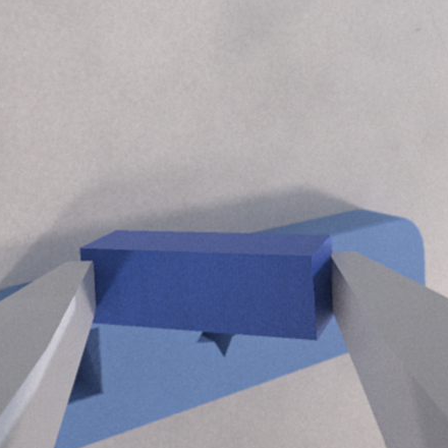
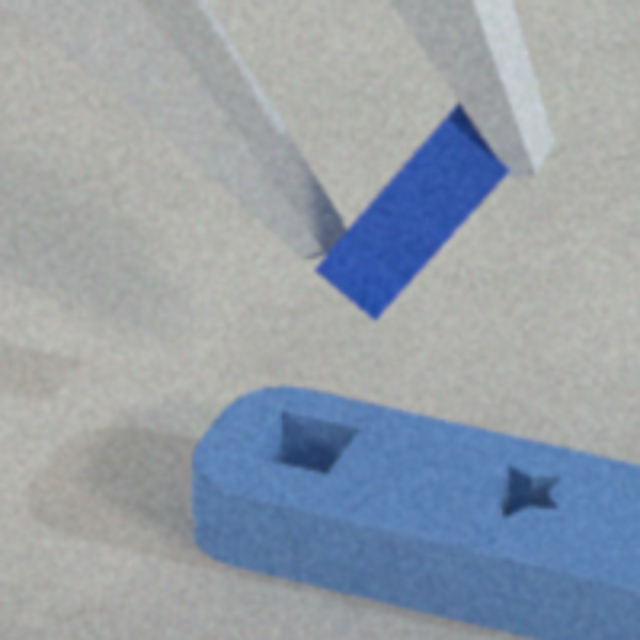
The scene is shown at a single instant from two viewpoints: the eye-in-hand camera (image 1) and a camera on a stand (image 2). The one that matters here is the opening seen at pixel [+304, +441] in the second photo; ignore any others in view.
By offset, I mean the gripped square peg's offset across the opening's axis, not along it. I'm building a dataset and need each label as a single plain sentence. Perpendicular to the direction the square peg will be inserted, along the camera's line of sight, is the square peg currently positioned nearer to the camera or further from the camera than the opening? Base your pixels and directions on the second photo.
It is positioned further from the camera.
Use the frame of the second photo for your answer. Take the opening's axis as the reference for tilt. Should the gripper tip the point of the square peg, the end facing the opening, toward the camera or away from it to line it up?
Toward the camera
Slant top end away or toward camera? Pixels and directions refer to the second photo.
away
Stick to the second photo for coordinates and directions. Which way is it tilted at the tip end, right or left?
left
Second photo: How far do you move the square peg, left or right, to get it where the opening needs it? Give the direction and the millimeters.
7.0 mm left
